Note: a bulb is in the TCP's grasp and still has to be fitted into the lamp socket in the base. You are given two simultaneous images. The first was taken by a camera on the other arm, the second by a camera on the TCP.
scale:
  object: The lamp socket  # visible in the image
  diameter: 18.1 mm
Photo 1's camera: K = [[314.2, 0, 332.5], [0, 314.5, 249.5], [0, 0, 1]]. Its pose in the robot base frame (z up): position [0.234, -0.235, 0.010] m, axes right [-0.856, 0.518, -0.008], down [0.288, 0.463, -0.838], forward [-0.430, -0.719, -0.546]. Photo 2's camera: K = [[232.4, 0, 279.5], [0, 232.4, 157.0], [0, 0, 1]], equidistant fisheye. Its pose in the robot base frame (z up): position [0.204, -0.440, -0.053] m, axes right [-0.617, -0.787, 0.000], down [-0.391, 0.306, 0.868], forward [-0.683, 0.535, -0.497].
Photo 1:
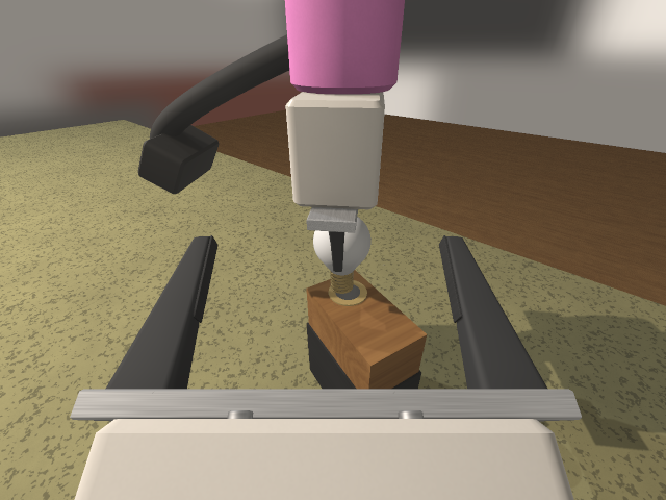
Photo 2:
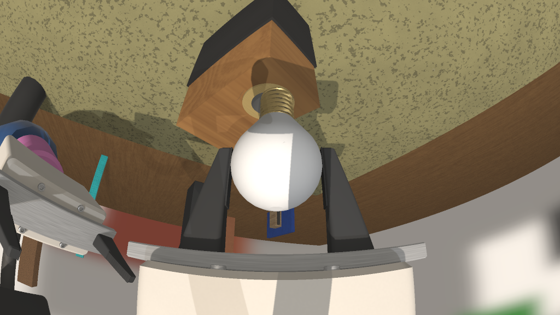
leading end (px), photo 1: (341, 286)
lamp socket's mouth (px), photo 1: (347, 291)
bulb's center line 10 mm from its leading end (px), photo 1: (341, 275)
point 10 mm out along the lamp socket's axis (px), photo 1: (348, 280)
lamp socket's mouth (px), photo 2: (268, 104)
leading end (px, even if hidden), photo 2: (276, 98)
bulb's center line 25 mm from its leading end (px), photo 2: (276, 137)
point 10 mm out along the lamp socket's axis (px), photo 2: (267, 118)
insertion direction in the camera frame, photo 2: [0.00, -0.87, 0.50]
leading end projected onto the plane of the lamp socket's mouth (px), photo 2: (276, 97)
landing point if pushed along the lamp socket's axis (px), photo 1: (341, 286)

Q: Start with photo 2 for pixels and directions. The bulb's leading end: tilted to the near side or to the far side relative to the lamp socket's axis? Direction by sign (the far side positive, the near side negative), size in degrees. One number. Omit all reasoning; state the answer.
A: 0

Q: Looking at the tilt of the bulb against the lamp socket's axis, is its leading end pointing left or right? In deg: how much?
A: 0 degrees

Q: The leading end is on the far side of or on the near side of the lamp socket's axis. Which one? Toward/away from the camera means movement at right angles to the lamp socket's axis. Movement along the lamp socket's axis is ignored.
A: near side

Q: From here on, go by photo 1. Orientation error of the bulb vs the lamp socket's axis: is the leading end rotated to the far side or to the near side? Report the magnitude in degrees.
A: 0 degrees

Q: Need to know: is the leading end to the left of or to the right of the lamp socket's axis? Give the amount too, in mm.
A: 4 mm left

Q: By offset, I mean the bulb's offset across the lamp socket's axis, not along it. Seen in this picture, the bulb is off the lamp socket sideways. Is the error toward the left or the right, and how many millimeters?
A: Toward the left, 4 mm
